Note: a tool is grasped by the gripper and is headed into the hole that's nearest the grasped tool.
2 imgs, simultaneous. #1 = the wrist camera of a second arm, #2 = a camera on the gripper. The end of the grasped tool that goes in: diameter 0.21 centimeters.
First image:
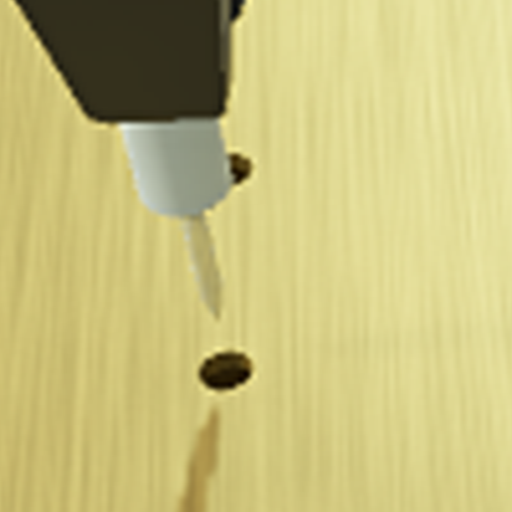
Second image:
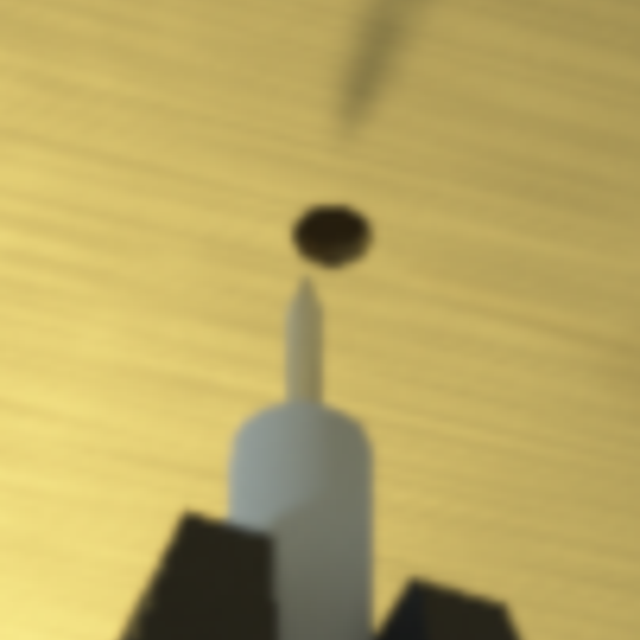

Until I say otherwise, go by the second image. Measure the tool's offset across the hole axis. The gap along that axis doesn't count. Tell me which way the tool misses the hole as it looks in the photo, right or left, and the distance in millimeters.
Left, 2 millimeters
